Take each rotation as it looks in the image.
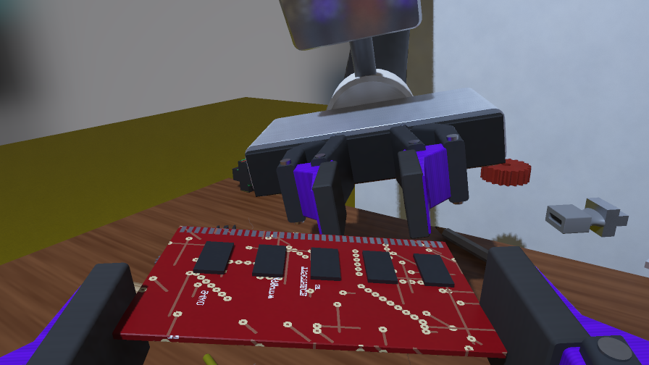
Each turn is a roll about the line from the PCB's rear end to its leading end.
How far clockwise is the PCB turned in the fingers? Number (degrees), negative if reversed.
5.7

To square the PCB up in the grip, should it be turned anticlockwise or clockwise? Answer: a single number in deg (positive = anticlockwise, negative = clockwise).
5.7
